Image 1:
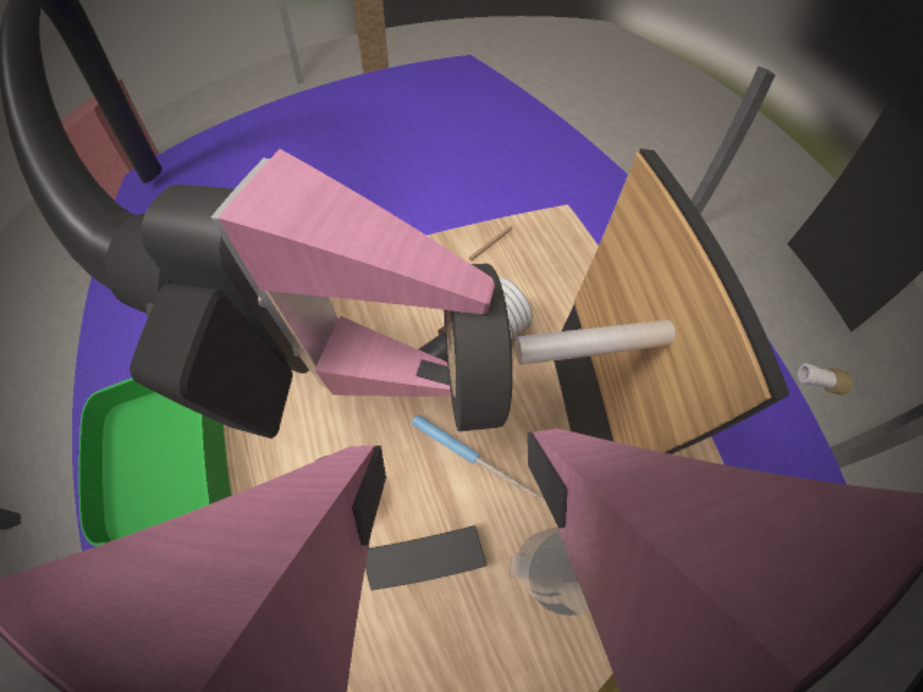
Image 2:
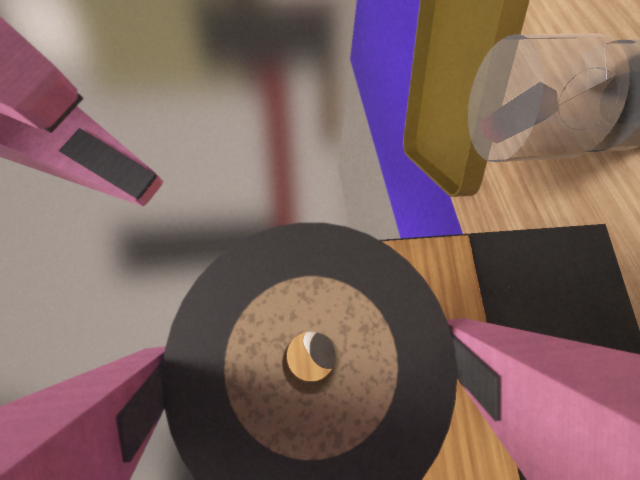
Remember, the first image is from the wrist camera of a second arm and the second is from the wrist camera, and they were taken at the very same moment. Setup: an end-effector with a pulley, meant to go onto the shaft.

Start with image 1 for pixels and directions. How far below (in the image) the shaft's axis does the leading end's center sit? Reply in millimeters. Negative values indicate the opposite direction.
-3
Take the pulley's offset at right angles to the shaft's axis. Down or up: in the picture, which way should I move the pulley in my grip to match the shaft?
down
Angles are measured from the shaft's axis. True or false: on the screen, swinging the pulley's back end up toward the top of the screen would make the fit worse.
True
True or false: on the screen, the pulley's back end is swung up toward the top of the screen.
True
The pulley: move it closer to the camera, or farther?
Farther
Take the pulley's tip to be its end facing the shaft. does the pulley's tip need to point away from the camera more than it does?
no
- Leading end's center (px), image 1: (493, 345)
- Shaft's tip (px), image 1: (518, 350)
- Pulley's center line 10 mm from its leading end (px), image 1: (462, 347)
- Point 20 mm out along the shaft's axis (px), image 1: (459, 357)
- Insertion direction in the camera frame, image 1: [0.99, -0.11, 0.08]
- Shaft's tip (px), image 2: (328, 348)
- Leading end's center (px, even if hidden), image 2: (311, 355)
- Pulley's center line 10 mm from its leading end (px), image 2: (311, 360)
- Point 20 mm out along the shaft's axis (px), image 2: (339, 353)
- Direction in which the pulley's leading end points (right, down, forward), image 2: [-0.03, 0.24, 0.97]
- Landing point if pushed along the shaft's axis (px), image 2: (309, 352)
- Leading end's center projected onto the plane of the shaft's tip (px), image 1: (520, 342)
